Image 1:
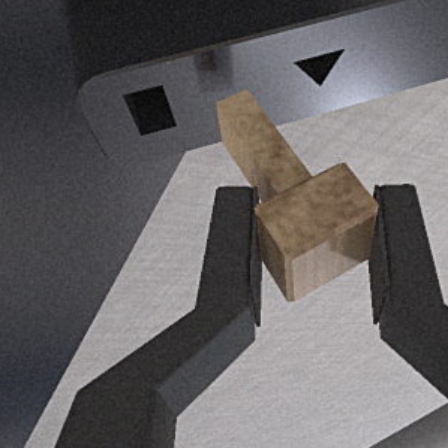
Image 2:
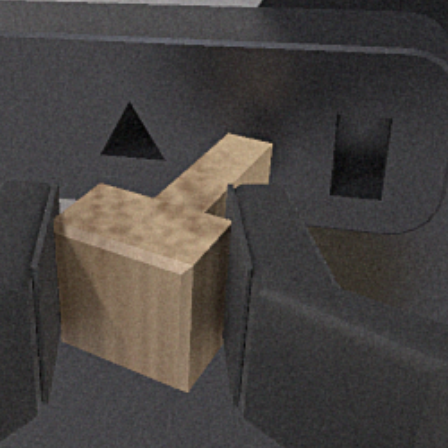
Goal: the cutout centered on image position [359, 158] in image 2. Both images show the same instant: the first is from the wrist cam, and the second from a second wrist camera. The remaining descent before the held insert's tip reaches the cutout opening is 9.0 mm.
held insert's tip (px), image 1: [234, 117]
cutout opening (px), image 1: [151, 111]
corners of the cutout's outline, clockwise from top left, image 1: [122, 95], [162, 84], [177, 126], [140, 136]
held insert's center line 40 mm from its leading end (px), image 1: [331, 255]
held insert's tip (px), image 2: [246, 176]
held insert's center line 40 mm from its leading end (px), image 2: [120, 306]
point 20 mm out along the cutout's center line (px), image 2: [353, 214]
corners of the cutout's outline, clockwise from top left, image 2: [337, 114], [392, 118], [381, 200], [329, 195]
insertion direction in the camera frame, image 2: [0.29, -0.47, 0.83]
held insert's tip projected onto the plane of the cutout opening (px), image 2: [255, 155]
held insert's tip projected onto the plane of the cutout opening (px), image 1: [225, 88]
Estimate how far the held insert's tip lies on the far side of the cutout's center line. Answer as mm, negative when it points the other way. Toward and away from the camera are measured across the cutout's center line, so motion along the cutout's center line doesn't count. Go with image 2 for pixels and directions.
4
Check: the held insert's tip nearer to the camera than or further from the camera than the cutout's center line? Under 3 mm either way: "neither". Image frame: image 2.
further
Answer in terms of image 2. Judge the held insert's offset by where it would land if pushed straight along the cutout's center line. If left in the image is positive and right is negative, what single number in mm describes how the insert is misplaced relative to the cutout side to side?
+17 mm
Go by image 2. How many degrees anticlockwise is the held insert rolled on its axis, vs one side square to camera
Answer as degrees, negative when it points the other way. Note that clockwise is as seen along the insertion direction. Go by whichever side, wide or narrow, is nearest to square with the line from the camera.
34.2
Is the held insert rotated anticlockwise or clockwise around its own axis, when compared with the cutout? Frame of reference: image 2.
clockwise
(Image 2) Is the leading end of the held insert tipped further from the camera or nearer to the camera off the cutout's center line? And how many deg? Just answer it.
nearer, 2.8°
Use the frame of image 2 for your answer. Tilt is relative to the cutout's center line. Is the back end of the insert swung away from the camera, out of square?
Yes
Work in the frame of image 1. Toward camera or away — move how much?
1 mm away from the camera.
